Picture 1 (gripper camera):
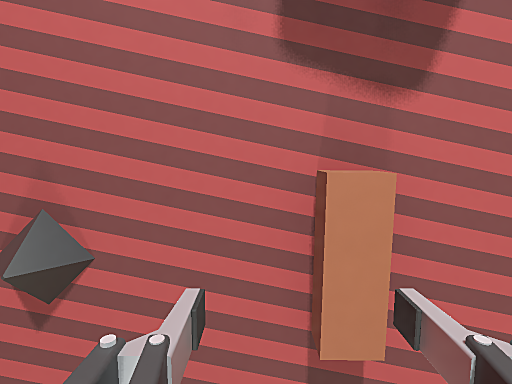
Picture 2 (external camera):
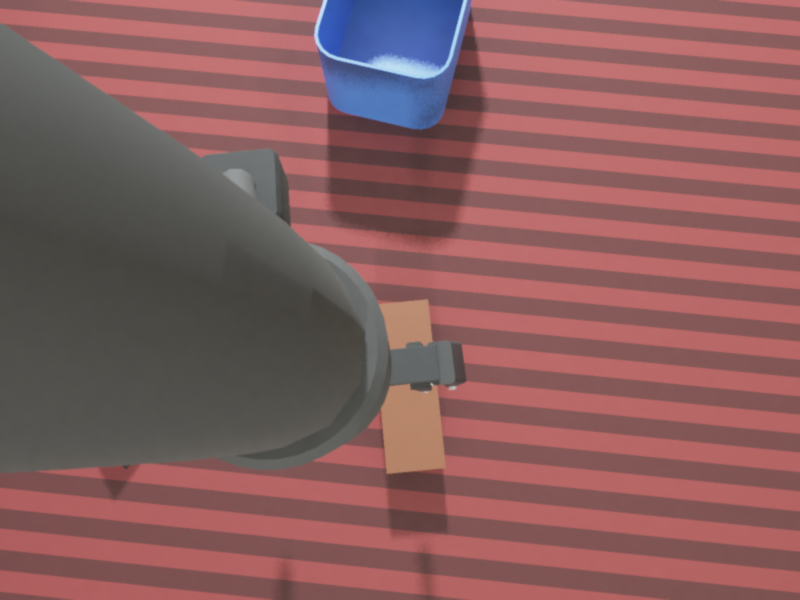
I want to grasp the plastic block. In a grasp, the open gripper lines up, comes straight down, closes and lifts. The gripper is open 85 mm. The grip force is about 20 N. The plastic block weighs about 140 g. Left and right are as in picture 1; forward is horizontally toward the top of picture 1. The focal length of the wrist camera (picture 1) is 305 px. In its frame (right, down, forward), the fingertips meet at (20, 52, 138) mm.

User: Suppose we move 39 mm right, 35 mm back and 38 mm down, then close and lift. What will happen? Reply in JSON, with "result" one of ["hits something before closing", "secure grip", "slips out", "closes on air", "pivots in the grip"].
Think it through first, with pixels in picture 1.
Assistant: Open fingertips: (283, 330) and (427, 330)
Their height above the table: 43 mm
Way in: clear.
Between the pads: nothing. They close 11 mm short of it.
Answer: {"result": "closes on air"}

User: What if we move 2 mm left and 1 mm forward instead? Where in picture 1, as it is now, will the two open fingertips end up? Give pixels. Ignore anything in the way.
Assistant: (201, 304) and (390, 305)

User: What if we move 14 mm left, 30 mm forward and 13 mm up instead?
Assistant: (164, 250) and (377, 249)
